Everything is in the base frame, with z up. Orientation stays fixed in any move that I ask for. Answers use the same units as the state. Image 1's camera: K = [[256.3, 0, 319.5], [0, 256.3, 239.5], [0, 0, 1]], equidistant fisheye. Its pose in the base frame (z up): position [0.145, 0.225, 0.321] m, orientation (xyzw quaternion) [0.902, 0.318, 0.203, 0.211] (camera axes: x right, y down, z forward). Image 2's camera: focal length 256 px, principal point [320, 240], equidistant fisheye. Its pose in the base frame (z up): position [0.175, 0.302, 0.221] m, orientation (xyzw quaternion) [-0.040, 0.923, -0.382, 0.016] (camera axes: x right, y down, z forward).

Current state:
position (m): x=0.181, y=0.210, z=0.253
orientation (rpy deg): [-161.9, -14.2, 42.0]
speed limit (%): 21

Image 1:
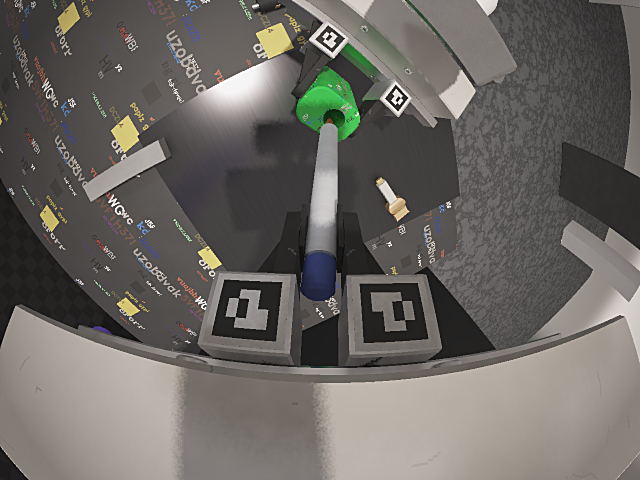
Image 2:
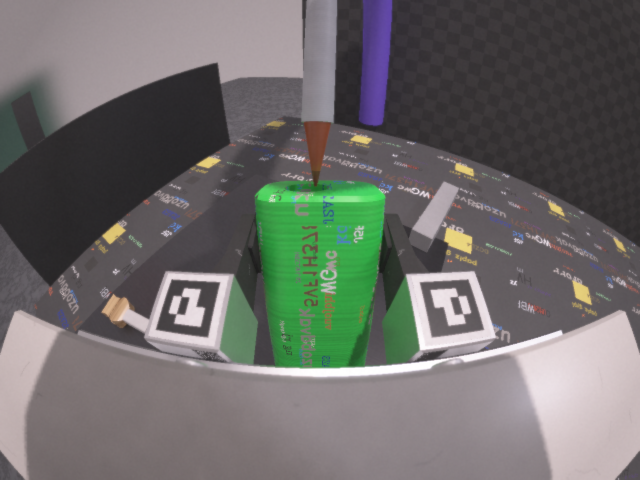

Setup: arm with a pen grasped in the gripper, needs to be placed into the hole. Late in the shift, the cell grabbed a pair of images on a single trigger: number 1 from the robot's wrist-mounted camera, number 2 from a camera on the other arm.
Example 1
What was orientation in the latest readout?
[-161.9, -14.2, 42.0]
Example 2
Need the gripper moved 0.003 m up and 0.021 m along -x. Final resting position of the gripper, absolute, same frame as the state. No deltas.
x=0.160, y=0.210, z=0.256
